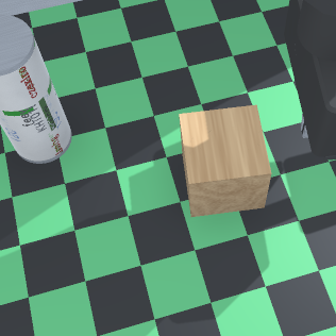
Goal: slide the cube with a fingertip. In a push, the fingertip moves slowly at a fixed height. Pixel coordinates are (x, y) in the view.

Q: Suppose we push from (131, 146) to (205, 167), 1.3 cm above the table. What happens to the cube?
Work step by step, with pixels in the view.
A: In the view, it goes mostly right.
The center of mass is at (223, 162). Projected to the push's height, it's at (222, 173).
The push's line passes through the center of mass.
Pushing right, through the center of mass, slides it with almost no turn.
Answer: It slides along with almost no turn.
